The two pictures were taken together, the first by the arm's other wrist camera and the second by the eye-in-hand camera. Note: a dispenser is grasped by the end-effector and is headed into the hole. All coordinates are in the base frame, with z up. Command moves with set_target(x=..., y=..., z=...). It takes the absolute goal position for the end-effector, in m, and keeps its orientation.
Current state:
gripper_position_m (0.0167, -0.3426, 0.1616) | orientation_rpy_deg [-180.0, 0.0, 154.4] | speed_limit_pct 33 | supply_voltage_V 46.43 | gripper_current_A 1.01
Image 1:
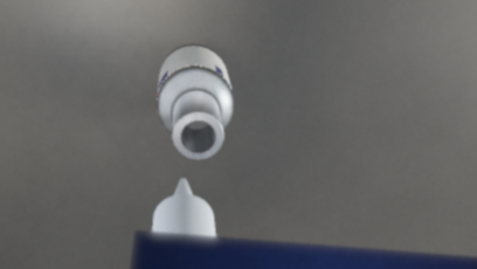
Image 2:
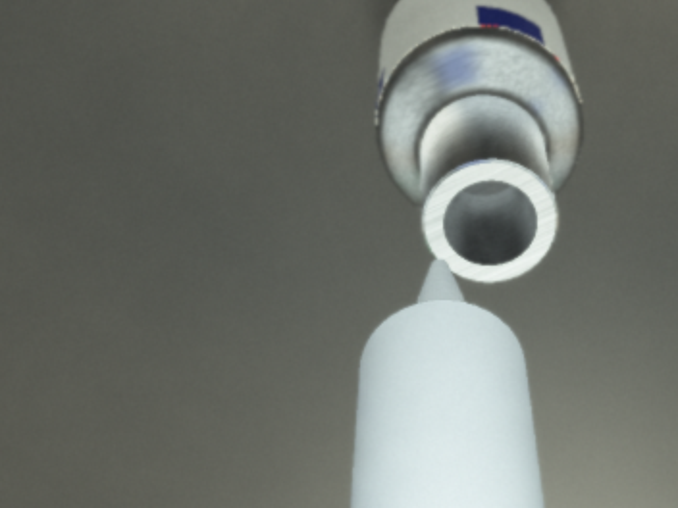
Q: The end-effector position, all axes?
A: (0.0167, -0.3426, 0.1616)

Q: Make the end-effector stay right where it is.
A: set_target(x=0.0167, y=-0.3426, z=0.1616)
